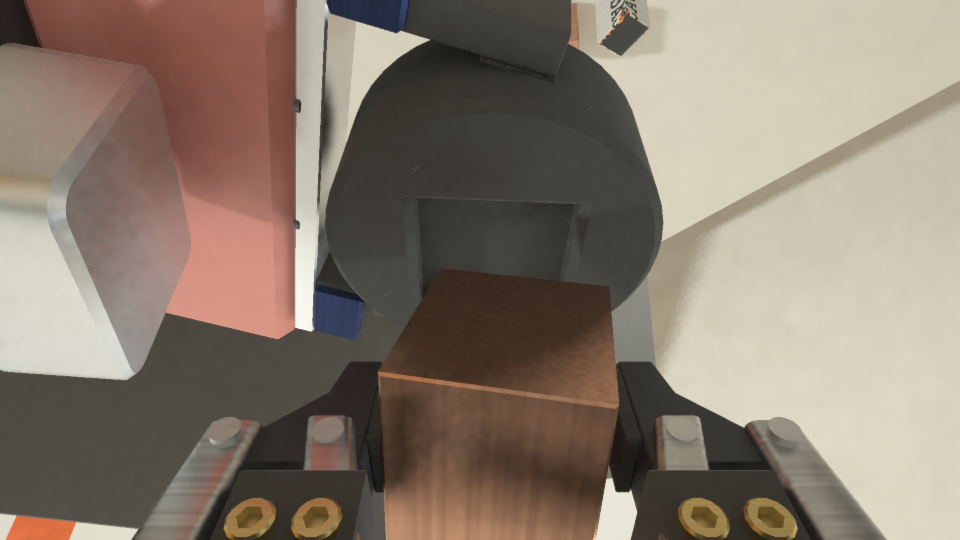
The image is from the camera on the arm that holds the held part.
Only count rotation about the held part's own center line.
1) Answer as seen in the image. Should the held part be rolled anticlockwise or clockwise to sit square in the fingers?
anticlockwise
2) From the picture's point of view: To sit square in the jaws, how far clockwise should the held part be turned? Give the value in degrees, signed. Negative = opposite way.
-2.1
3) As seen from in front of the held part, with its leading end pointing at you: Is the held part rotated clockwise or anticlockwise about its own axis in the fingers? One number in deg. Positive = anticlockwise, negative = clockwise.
2.1
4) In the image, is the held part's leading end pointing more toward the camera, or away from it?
away
